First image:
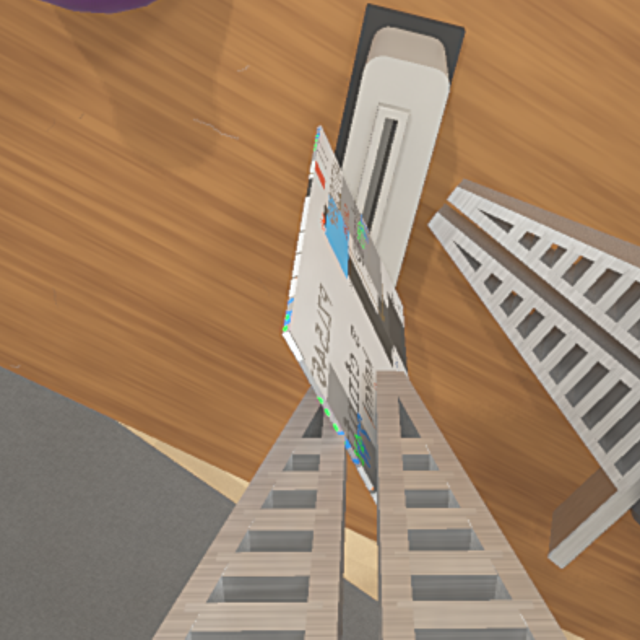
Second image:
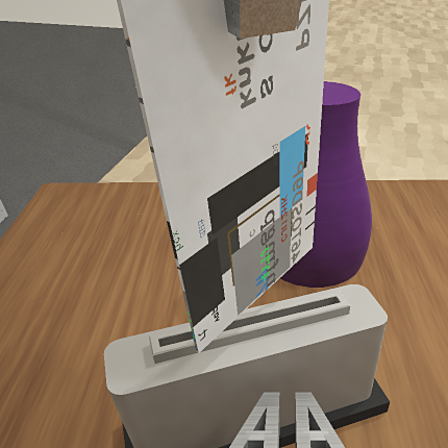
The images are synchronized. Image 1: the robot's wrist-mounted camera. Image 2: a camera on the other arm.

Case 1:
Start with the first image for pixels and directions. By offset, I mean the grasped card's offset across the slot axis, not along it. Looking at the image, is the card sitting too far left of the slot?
Yes
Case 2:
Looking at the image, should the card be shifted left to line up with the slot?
No
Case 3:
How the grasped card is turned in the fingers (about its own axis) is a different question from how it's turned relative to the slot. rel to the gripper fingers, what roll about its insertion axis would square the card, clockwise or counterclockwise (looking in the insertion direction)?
clockwise
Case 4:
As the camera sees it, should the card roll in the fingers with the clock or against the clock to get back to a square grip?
with the clock
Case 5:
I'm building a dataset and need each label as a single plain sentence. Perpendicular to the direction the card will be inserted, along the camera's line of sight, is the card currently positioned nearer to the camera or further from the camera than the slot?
It is positioned nearer to the camera.
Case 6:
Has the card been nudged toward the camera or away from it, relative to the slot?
Toward it
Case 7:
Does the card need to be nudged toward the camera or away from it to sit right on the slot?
Away from it
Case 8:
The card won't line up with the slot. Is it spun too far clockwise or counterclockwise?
It's spun 34.7° too far counterclockwise.
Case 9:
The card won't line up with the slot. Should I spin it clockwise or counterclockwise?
Spin it 34.7° clockwise.
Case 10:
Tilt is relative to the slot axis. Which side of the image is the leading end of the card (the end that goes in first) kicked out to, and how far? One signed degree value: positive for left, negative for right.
4.0°
